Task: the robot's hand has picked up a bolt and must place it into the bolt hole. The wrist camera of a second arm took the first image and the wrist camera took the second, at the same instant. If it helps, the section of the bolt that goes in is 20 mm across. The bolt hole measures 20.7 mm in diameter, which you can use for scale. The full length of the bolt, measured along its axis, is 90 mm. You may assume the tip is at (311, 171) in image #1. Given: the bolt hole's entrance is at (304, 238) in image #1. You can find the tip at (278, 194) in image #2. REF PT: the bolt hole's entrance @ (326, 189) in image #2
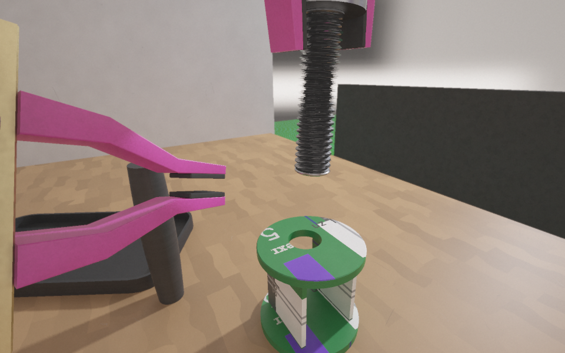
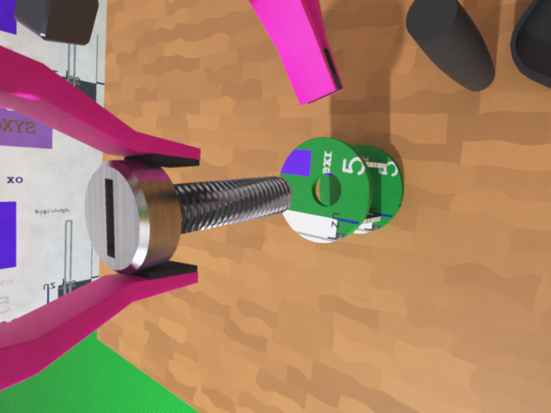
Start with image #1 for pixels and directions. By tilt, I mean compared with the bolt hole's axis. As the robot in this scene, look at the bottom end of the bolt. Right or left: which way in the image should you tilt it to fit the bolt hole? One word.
right

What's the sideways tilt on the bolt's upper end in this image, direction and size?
Right, 2.7°

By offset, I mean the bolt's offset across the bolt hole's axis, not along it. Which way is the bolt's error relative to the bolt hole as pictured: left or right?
Right

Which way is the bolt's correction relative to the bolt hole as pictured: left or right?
Left

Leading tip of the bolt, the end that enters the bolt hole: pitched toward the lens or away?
Toward the lens
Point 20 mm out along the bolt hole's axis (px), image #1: (305, 209)
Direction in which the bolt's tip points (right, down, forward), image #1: [-0.03, 0.95, 0.32]
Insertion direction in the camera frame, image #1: [0.02, 0.93, 0.36]
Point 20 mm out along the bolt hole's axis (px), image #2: (308, 190)
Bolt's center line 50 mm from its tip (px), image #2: (204, 205)
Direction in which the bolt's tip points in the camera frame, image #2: [0.61, -0.11, 0.79]
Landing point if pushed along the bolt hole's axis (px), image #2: (322, 192)
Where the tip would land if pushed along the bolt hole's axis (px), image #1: (310, 239)

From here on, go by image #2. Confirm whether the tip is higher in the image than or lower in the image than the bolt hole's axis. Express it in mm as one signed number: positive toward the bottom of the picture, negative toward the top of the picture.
+1.9
